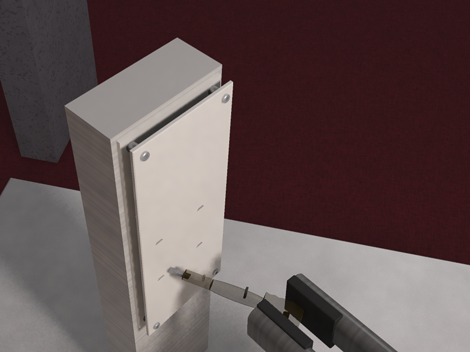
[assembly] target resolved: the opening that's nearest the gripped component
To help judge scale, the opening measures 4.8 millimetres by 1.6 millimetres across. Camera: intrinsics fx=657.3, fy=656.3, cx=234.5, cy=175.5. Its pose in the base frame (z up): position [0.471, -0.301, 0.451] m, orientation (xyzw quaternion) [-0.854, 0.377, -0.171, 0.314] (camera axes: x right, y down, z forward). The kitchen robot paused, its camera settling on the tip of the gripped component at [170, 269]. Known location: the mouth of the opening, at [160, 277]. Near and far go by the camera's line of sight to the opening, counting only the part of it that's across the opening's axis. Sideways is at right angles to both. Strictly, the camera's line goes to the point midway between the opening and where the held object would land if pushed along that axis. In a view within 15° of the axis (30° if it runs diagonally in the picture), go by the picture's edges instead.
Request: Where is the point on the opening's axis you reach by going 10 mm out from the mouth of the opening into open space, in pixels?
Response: [174, 289]
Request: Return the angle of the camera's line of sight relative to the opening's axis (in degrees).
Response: 66
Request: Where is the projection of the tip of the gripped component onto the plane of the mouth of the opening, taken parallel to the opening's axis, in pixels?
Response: [168, 268]
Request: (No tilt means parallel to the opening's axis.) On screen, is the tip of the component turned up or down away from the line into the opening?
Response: down
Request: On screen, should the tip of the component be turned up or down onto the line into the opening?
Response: up
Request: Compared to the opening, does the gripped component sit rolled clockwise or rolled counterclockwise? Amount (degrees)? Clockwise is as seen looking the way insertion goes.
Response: Can't tell exactly from this view: probably between 68° clockwise and 13° clockwise. A closer look or another angle would help.
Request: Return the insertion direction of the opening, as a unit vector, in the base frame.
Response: [0.00, 1.00, 0.00]
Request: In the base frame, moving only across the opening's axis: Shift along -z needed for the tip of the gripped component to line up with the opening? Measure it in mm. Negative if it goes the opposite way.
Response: 2.4
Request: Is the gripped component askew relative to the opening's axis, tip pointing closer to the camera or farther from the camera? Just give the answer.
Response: closer
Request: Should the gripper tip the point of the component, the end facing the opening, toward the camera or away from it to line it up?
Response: Away from it
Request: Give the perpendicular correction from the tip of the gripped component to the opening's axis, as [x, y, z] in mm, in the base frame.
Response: [-5.9, 0.0, -2.4]
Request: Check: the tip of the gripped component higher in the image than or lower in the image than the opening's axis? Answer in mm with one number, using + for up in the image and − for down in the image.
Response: 6.3
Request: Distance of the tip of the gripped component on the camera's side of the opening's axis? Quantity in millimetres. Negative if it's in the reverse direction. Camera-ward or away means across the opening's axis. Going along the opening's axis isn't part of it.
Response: -0.2
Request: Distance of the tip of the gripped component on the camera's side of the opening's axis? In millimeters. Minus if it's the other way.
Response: -0.2
